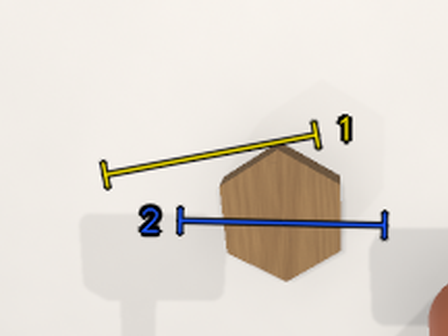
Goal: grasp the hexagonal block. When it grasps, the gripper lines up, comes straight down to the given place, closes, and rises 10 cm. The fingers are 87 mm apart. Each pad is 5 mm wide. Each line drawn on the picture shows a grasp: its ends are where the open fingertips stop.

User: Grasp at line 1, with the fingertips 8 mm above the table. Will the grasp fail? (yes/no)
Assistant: yes
